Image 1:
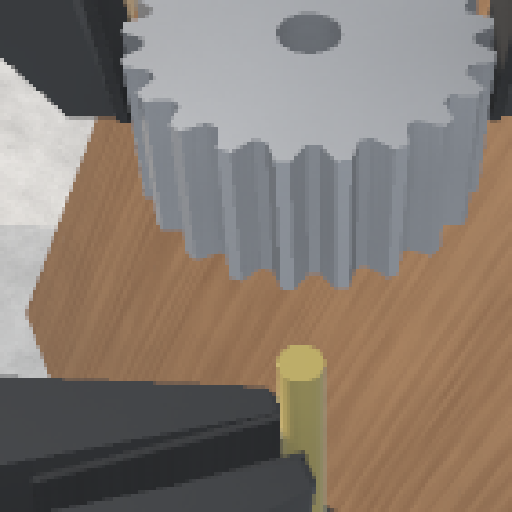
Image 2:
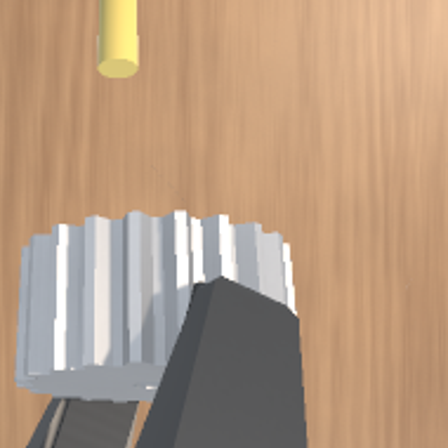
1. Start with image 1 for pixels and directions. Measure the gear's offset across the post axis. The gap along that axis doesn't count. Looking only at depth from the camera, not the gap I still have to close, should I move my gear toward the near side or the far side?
Toward the near side.
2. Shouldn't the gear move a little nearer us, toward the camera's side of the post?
Yes
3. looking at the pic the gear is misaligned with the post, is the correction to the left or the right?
to the left
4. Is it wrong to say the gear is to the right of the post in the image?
No
